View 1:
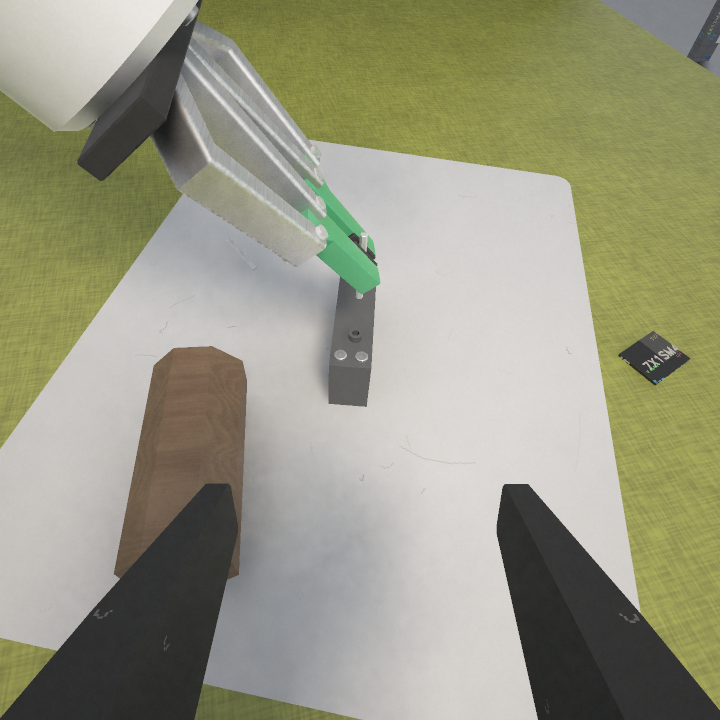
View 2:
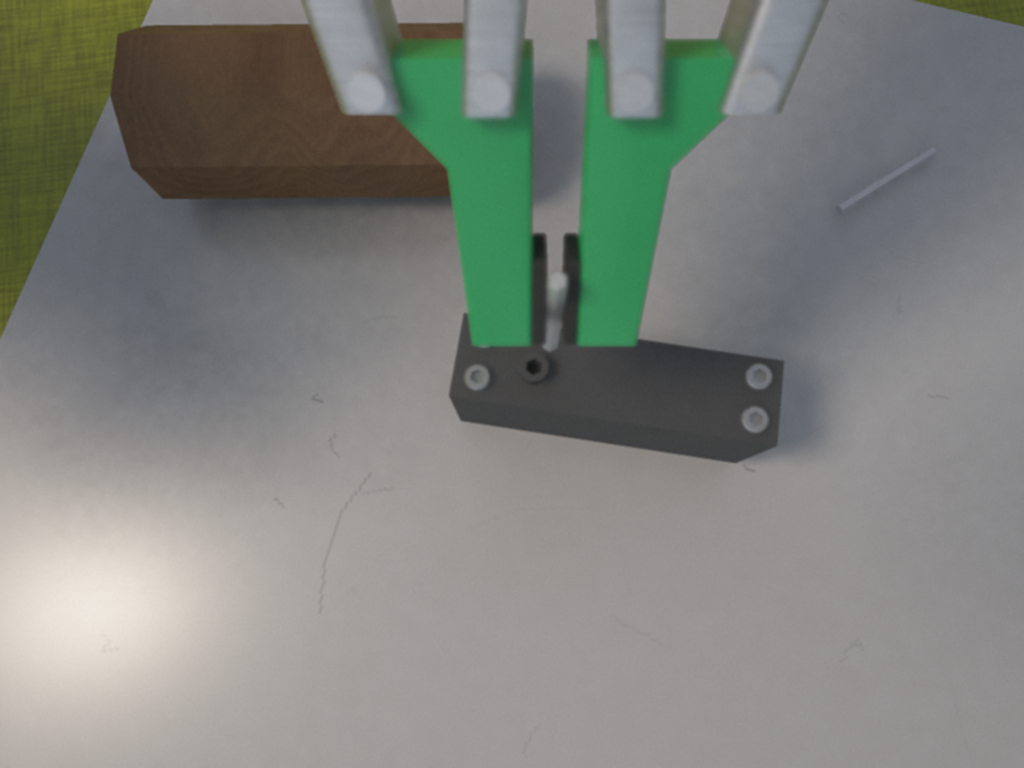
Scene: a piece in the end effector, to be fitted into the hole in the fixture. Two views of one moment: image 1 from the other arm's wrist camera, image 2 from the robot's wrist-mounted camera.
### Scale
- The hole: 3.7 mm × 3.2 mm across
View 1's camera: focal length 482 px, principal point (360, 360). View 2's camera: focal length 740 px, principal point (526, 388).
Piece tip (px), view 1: (359, 297)
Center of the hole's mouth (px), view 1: (355, 332)
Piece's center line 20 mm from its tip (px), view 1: (361, 261)
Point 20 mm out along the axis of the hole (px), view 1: (357, 302)
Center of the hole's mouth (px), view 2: (533, 366)
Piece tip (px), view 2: (549, 344)
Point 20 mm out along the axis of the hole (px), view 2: (535, 340)
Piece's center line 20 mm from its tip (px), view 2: (554, 309)
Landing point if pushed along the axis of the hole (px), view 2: (546, 370)
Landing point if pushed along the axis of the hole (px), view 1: (356, 328)
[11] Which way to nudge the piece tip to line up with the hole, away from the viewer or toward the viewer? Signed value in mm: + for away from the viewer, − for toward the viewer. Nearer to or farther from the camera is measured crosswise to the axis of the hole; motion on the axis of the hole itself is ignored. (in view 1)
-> -3
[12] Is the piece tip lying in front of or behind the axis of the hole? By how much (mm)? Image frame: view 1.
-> 3 mm behind
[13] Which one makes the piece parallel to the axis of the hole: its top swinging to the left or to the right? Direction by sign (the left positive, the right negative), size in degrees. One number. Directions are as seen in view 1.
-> 0.0
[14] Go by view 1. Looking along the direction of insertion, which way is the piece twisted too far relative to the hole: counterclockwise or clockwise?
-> counterclockwise
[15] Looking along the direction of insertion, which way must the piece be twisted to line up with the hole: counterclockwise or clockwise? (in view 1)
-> clockwise
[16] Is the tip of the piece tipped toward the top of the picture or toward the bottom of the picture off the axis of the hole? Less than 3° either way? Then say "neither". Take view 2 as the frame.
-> neither
